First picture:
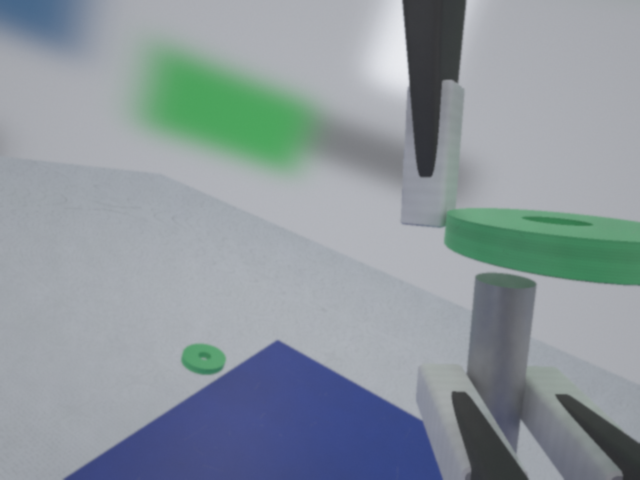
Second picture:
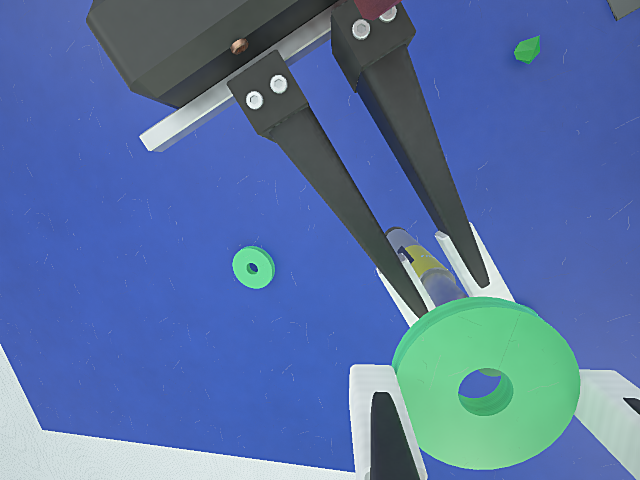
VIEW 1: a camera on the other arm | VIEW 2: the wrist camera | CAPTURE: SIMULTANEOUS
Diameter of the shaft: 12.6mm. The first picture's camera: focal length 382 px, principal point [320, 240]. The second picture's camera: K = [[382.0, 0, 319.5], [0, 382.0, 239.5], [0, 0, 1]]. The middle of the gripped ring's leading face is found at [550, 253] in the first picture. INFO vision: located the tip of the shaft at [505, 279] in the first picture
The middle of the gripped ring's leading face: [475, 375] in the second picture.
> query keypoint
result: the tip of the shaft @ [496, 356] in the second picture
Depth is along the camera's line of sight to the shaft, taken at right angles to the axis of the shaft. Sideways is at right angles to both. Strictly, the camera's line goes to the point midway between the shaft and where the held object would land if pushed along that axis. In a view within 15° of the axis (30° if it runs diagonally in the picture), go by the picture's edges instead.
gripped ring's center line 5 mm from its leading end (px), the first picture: [554, 231]
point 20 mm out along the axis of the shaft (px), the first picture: [514, 191]
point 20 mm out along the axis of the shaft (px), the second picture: [534, 400]
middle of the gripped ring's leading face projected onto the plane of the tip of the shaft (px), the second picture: [466, 362]
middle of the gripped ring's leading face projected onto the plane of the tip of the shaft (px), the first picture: [546, 283]
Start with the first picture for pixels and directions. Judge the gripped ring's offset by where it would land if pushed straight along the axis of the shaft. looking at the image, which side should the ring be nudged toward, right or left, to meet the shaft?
left
